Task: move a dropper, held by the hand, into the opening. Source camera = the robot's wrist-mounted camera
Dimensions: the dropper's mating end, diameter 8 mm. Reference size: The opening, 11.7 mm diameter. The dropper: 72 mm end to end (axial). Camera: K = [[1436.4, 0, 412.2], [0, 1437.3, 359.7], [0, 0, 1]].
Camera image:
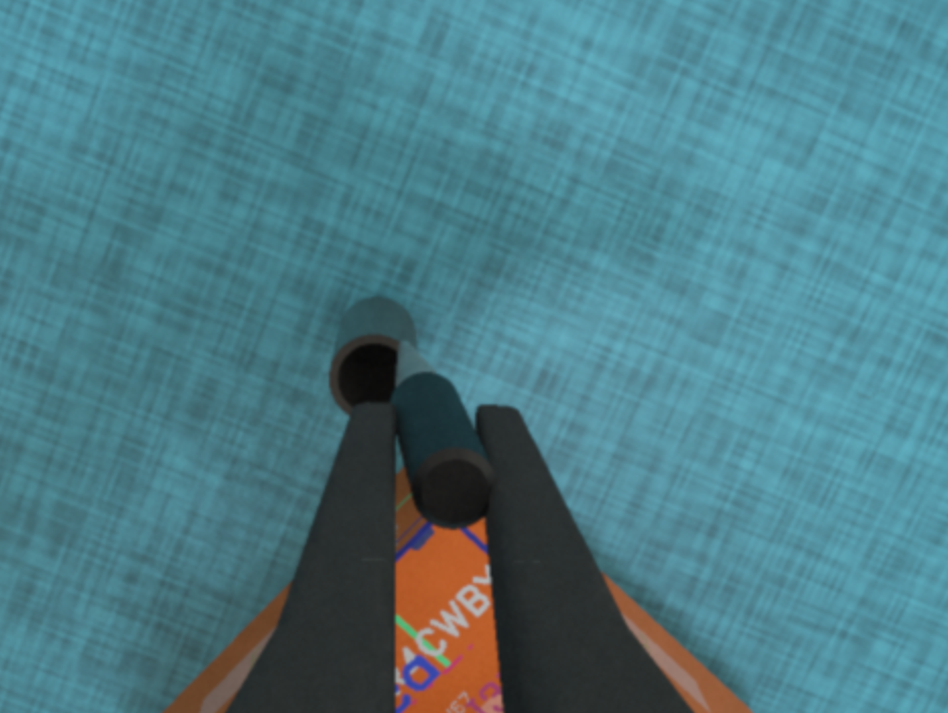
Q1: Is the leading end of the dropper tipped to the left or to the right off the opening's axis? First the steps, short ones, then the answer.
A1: Leading end at (404, 344)
50 mm back along its center line: (435, 434)
If it were straight, that would be at (407, 424)
The difference has a component of 28.0 px to the right
At about 8.4 px/mm, that's 28.0 / 8.4 = 3.3 mm
Its rear end leans asin(3.3 / 50) = 4° that way, so its leading end points to the left
Final answer: Left
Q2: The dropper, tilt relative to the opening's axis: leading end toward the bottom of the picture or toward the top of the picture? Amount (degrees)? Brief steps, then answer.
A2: Leading end at (404, 344)
50 mm back along its center line: (435, 434)
If it were straight, that would be at (407, 424)
The difference has a component of 10.5 px toward the bottom of the picture
At about 8.16 px/mm, that's 10.5 / 8.16 = 1.3 mm
Its rear end leans asin(1.3 / 50) = 1° that way, so its leading end points toward the top of the picture
Final answer: Up, 1 degree
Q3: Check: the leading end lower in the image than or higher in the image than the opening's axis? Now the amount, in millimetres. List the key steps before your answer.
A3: Leading end at (404, 344), opening at (374, 379)
Gap along the axis ≈ 7.6 mm
Pushed straight in, it lands at (403, 335)
Its miss has a component of 43.1 px toward the top of the picture
Scale that way ≈ 6.18 px/mm
Offset = 43.1 / 6.18 = 7.0 mm
Final answer: Higher, 7.0 mm
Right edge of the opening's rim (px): (410, 378)
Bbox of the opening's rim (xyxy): [337, 343, 410, 414]
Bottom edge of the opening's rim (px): (374, 414)
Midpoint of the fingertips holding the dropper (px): (435, 416)
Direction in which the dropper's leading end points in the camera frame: [-0.08, -0.22, 0.97]
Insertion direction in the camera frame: [-0.01, -0.20, 0.98]
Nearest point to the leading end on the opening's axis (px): (373, 389)
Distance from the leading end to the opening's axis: 8.4 mm
